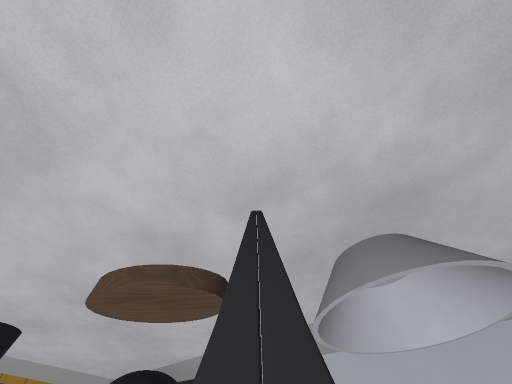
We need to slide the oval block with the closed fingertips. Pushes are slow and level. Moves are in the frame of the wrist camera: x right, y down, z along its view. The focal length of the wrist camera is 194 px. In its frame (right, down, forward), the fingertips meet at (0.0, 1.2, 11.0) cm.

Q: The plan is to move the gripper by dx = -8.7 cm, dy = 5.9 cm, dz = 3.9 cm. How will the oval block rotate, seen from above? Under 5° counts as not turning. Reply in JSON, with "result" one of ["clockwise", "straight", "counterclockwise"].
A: {"result": "counterclockwise"}

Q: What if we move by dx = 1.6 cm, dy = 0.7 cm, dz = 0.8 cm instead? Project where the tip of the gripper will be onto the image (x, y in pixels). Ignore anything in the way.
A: (282, 223)
